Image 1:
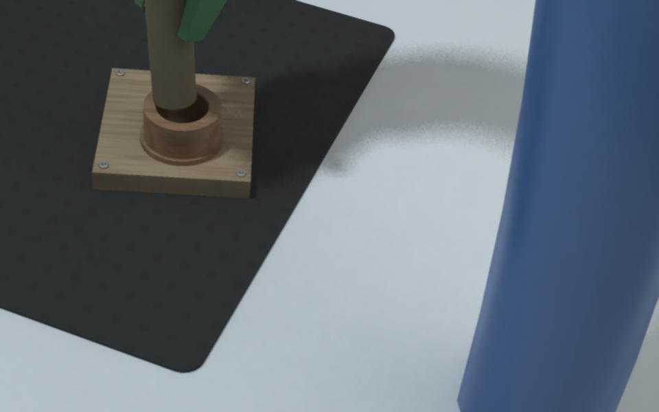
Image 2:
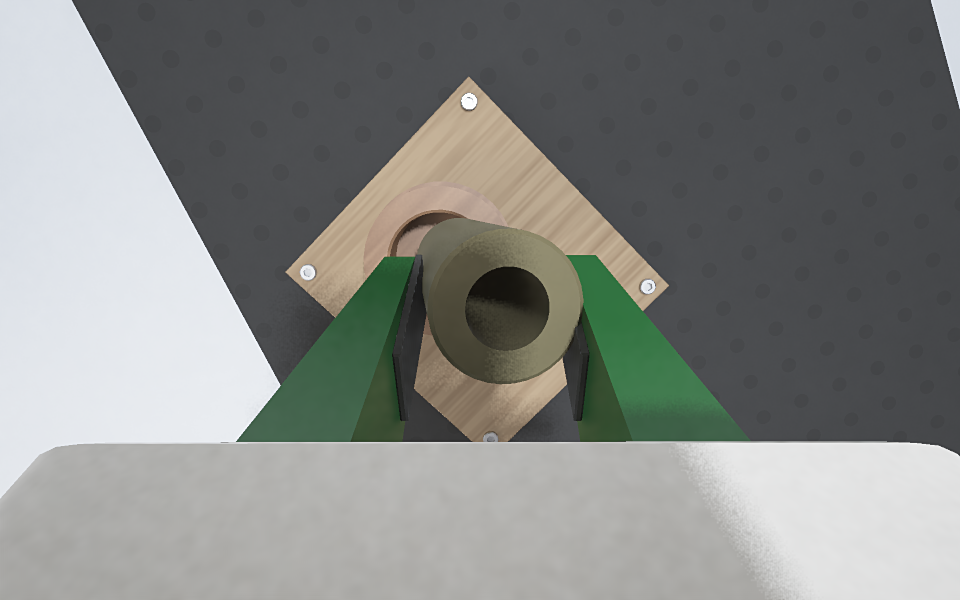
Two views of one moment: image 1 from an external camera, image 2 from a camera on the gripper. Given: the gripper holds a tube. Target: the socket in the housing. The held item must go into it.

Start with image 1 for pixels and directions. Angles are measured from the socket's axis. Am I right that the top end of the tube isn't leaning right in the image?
Yes
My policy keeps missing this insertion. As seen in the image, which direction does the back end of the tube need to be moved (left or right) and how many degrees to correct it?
Right, 4 degrees
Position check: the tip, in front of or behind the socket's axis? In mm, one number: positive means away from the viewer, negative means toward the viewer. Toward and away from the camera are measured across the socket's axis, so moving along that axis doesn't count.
3.9
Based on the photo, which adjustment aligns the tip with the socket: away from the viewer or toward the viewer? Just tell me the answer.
toward
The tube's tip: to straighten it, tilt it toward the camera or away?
Away, by 4°.
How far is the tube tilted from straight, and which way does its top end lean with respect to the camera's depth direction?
4 degrees, top end away from the camera
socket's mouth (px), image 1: x=182, y=106
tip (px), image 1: x=174, y=97
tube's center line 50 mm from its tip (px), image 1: x=169, y=18
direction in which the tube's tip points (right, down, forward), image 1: [-0.03, 0.77, 0.63]
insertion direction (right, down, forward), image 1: [-0.10, 0.73, 0.68]
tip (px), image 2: x=459, y=261
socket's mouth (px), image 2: x=439, y=262
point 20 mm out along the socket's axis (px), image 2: x=436, y=271
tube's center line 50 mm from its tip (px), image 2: x=485, y=286
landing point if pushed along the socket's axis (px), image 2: x=459, y=260
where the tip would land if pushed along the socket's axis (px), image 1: x=174, y=101
